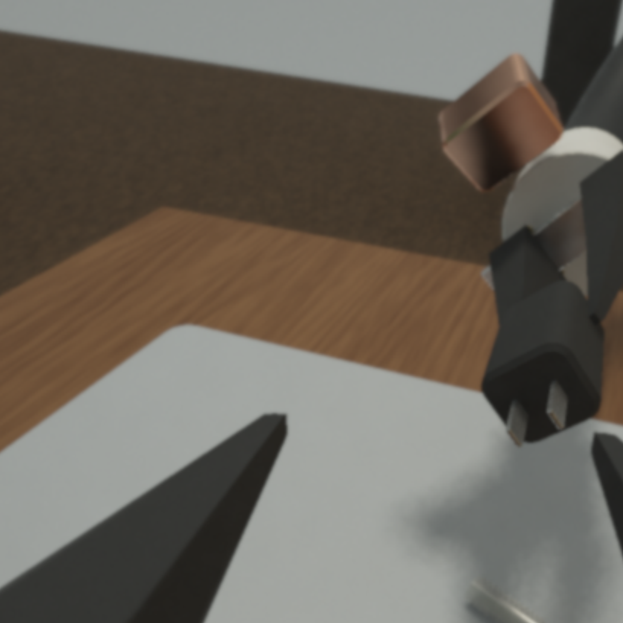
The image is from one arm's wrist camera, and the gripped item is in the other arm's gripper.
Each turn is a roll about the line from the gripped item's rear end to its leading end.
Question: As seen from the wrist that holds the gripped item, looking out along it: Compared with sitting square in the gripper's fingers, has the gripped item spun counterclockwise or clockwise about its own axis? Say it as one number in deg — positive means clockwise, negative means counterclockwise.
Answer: -6
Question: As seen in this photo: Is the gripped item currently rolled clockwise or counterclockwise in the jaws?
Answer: Clockwise
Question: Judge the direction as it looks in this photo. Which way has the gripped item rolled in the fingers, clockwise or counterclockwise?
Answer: Clockwise
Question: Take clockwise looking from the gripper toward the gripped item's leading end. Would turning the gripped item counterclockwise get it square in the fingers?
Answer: No
